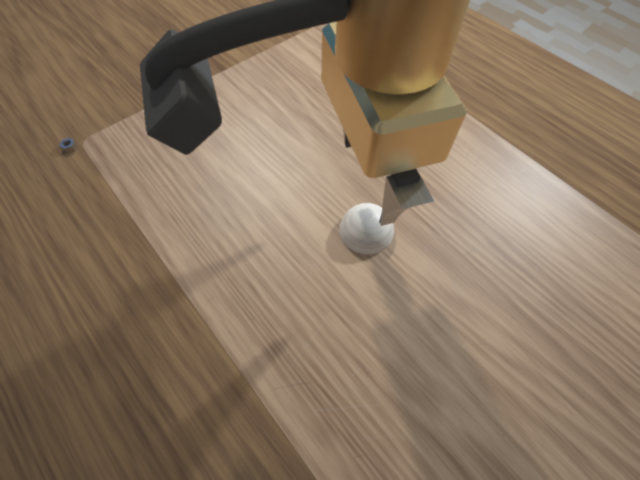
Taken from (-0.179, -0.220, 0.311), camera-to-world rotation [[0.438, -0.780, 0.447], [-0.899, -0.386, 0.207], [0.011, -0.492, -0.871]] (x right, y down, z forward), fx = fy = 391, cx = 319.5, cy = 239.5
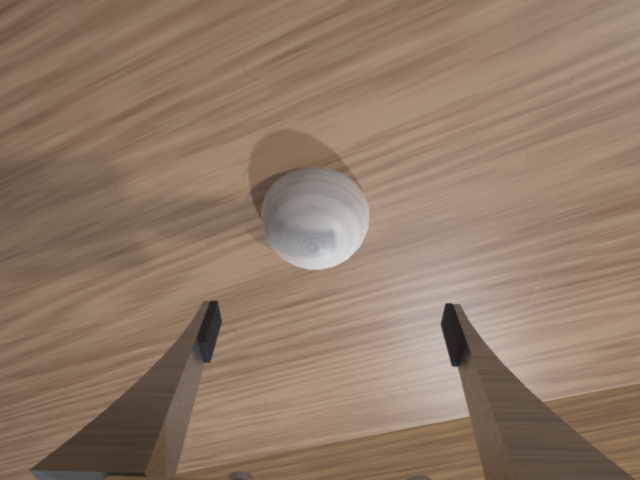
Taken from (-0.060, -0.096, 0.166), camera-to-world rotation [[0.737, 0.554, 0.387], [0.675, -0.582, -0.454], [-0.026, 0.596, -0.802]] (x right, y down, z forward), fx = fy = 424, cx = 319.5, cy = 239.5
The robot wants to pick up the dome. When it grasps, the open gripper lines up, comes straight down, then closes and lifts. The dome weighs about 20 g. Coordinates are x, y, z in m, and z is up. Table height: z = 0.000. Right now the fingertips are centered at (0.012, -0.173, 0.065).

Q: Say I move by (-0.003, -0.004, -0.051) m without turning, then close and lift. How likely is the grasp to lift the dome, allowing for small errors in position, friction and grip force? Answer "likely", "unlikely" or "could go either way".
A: could go either way

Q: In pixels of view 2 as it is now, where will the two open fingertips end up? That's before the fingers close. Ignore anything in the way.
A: (235, 225) and (407, 227)

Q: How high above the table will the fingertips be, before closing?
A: 0.014 m

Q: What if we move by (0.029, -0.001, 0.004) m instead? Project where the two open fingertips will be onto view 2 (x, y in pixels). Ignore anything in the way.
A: (283, 358) and (493, 362)

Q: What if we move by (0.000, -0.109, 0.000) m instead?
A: (85, 430) and (248, 434)
